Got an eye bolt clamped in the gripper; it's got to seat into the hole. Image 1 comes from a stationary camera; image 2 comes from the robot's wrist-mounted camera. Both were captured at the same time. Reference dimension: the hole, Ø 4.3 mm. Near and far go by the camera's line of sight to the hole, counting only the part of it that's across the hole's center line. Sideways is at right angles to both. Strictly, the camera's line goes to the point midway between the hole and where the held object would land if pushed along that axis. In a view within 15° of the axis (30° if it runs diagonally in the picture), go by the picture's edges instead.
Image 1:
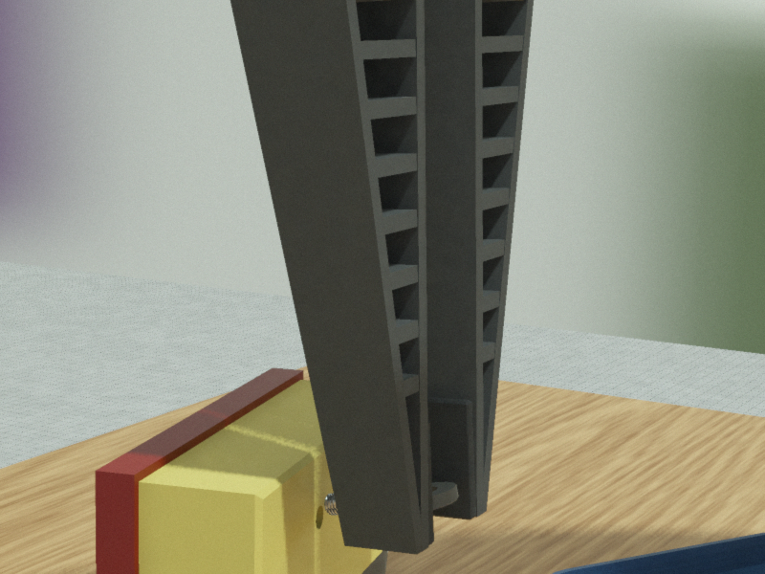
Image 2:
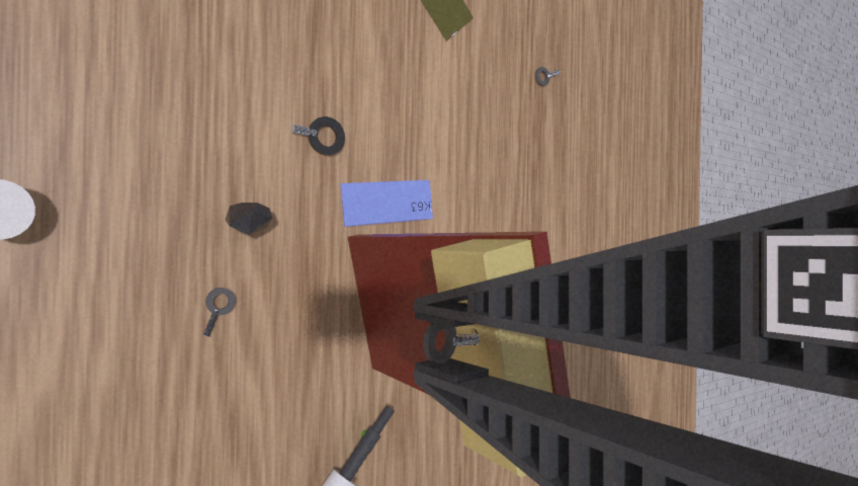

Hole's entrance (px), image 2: x=474, y=334
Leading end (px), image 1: x=330, y=504
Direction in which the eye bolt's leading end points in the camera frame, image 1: [-0.80, 0.12, 0.59]
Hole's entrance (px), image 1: x=319, y=517
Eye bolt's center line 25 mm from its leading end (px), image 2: x=427, y=341

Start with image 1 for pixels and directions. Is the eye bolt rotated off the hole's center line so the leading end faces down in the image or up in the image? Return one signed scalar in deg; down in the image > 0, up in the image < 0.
7.4

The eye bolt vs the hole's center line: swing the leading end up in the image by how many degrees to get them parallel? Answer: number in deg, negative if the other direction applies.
7.4
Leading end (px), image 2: x=475, y=339

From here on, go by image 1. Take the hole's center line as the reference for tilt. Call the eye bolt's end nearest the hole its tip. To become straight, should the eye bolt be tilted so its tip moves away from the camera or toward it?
It should be tilted so its tip moves toward the camera.

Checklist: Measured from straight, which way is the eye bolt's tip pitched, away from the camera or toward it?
The tip is pitched 22.1° away from the camera.
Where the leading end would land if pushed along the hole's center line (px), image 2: x=479, y=338
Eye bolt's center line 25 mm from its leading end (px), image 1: x=446, y=497

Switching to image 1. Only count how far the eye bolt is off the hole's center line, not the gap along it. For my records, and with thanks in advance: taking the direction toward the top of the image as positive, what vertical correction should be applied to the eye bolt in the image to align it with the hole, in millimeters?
-3 mm
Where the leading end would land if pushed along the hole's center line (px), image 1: x=321, y=503
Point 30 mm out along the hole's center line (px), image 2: x=403, y=361

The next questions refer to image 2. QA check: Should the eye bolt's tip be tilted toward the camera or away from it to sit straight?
The tip should be tilted 20.2° toward the camera.

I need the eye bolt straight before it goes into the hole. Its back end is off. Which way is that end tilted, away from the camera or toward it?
Toward the camera.
